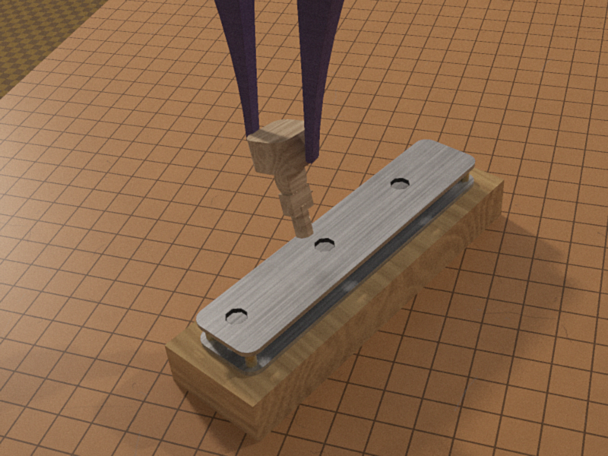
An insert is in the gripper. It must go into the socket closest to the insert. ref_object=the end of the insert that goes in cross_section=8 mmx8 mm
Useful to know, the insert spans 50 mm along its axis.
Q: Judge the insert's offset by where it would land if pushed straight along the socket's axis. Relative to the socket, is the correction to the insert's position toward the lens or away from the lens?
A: Away from the lens
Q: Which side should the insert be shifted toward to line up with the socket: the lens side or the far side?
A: the far side
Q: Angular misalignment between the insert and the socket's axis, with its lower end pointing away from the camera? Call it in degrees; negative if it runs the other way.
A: -14
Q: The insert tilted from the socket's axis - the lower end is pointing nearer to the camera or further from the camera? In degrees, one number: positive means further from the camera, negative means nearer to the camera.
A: -14
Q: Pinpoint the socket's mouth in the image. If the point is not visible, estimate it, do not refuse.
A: (324, 244)
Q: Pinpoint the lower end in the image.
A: (304, 234)
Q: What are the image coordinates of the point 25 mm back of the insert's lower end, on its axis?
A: (292, 184)
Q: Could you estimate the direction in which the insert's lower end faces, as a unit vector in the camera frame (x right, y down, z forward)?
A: [0.22, 0.88, 0.43]
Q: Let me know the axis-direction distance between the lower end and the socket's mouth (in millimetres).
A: 14.6
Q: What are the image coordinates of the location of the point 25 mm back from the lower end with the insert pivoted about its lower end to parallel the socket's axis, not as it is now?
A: (300, 190)
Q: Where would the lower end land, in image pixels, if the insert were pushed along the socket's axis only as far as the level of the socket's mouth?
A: (307, 258)
